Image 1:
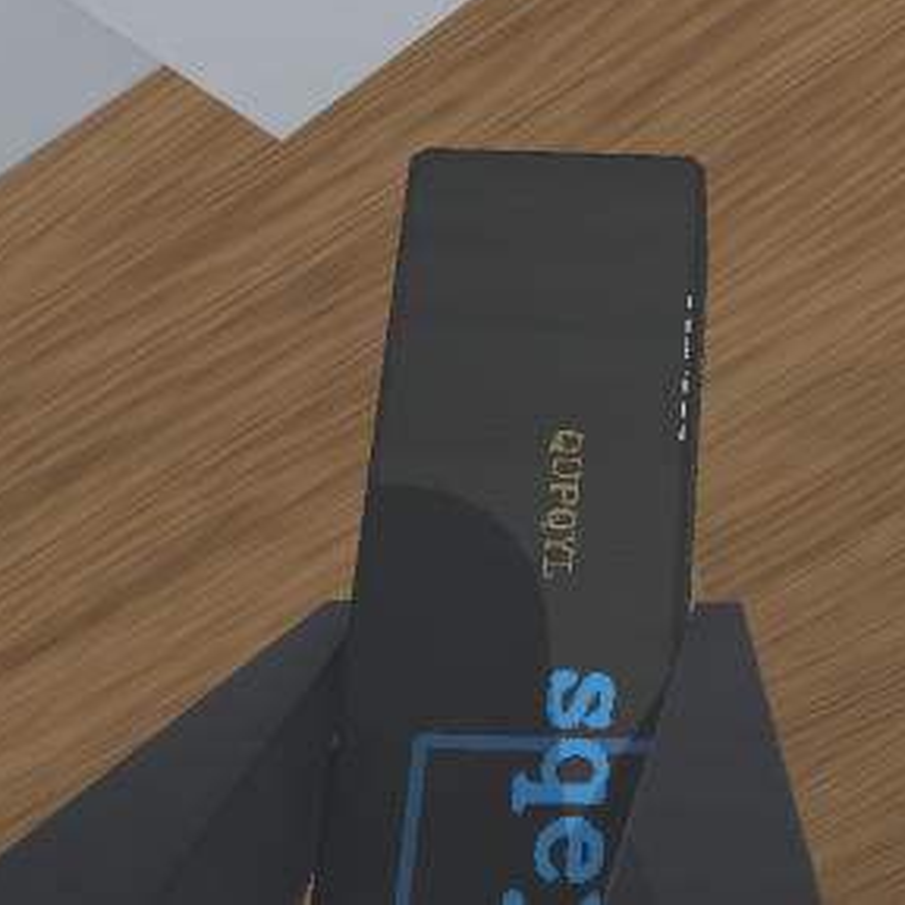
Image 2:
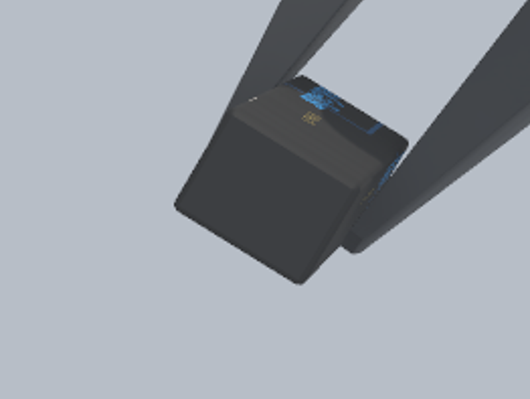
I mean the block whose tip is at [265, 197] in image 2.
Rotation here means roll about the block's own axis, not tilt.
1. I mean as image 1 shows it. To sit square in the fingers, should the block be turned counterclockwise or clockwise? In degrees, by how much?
counterclockwise, 5°
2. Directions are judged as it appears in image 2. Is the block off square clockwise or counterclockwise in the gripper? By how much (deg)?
counterclockwise, 5°
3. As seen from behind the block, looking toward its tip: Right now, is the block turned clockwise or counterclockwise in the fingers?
clockwise
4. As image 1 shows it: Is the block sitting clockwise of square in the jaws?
yes
